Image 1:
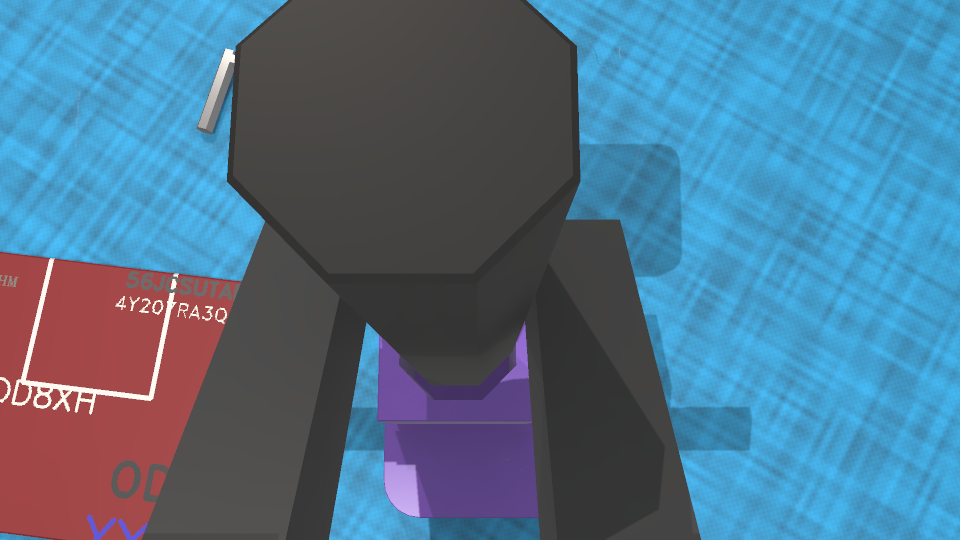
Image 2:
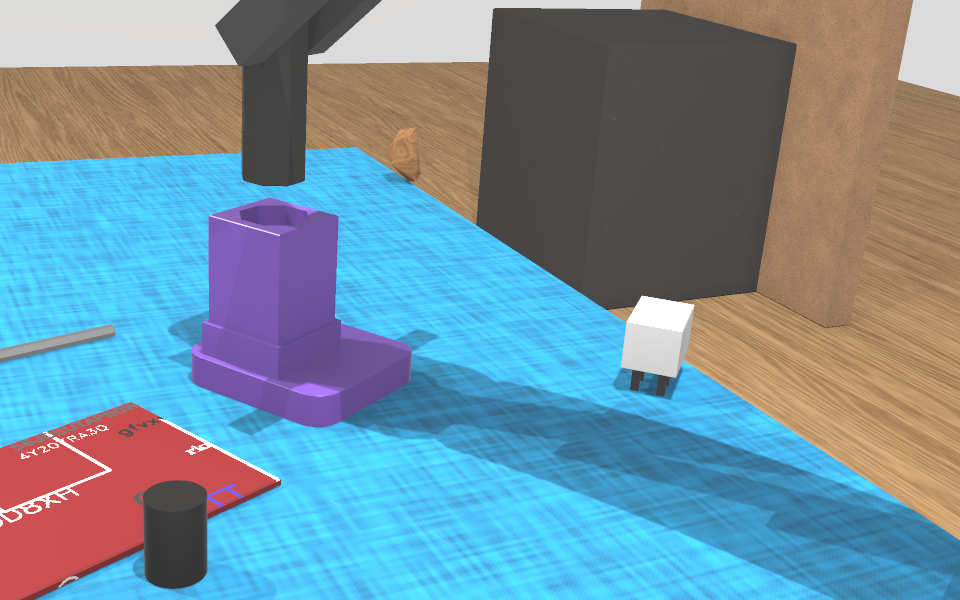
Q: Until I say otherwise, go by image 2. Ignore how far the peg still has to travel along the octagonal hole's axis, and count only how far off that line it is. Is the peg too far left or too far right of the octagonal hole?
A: left
